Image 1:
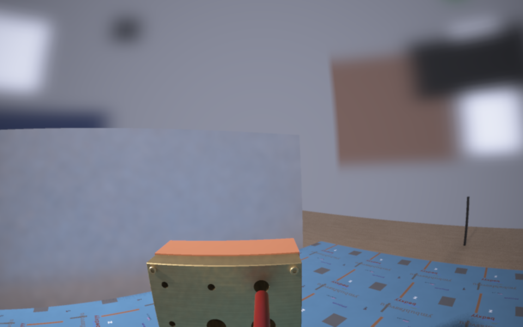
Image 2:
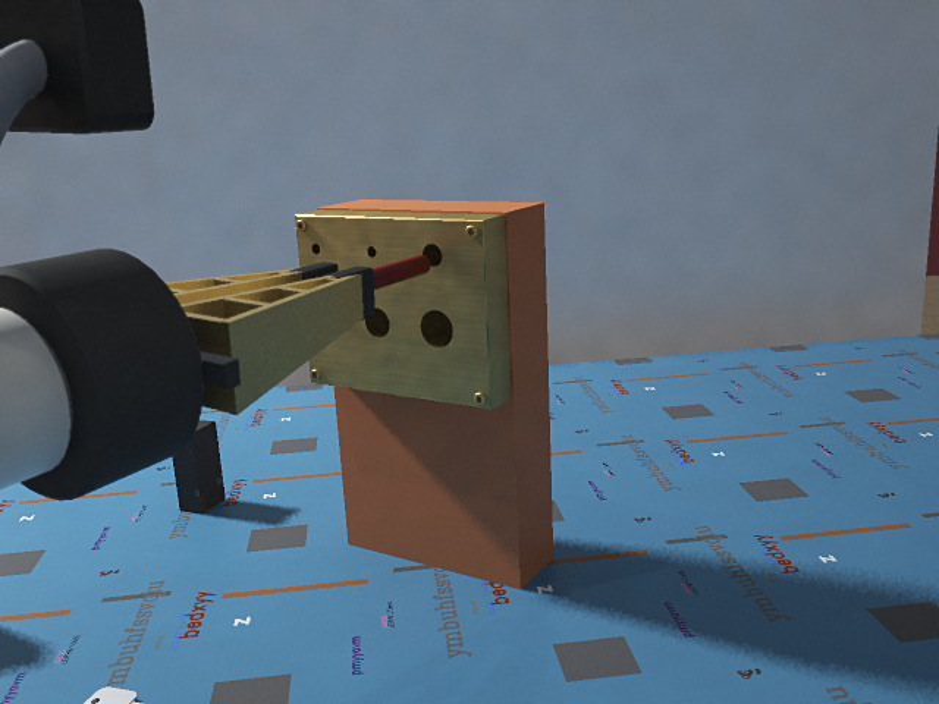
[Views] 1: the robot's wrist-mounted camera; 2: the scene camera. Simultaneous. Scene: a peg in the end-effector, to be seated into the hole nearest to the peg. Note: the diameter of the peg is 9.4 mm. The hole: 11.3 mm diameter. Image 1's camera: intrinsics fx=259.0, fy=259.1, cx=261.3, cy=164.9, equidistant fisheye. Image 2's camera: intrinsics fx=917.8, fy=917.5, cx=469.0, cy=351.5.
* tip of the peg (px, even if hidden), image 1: (261,295)
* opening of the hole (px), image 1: (261,286)
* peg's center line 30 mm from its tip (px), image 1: (261,319)
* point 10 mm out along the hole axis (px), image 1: (261,293)
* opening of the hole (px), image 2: (432,255)
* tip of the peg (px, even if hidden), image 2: (422,264)
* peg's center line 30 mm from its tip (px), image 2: (385,275)
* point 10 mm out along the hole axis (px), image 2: (420,258)
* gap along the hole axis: 8.7 mm
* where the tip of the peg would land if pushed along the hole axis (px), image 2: (432,261)
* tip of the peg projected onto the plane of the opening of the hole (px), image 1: (261,290)
